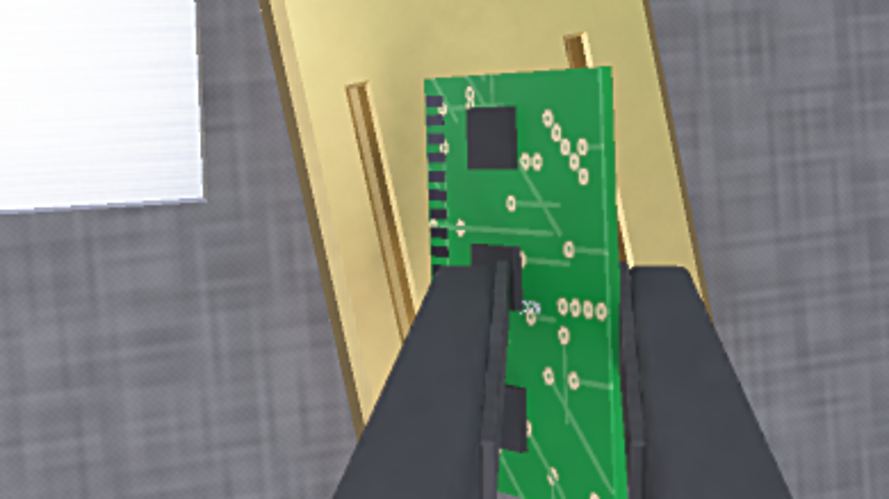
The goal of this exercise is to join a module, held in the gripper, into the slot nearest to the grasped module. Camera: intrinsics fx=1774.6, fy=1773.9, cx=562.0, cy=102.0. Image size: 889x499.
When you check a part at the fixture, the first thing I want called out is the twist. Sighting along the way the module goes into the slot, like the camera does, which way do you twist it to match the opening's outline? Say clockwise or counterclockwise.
counterclockwise
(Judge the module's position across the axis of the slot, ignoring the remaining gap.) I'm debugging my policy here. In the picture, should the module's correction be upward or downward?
Downward
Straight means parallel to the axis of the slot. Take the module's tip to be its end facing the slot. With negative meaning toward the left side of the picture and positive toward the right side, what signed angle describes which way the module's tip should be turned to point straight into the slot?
+17.1°
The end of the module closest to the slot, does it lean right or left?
It leans left.
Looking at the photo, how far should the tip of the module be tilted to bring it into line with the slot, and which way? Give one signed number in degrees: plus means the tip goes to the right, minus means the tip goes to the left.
17.1°
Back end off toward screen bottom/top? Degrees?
Toward screen top, 3.1°
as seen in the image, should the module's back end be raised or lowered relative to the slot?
it should be lowered.
